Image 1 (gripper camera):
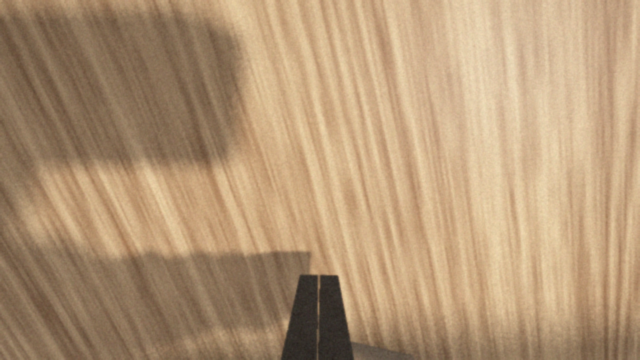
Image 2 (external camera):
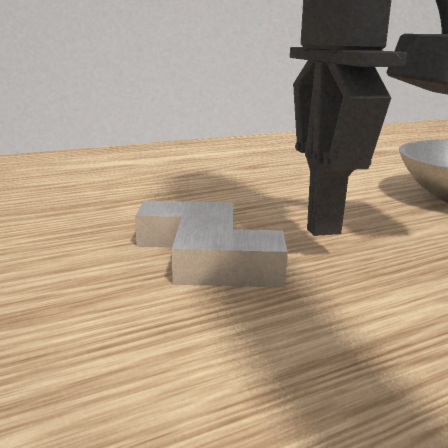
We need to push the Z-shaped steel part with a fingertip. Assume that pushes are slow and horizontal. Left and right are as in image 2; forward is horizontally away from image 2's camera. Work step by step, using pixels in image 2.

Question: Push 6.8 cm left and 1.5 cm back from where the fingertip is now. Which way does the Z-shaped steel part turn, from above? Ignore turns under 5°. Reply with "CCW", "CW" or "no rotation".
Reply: Center of mass: (206, 238)
Path: (323, 231) to (198, 240)
Looking along the push, its line passes 1.4 cm left of the center of mass.
Pushing on the left turns it clockwise.
Answer: CW
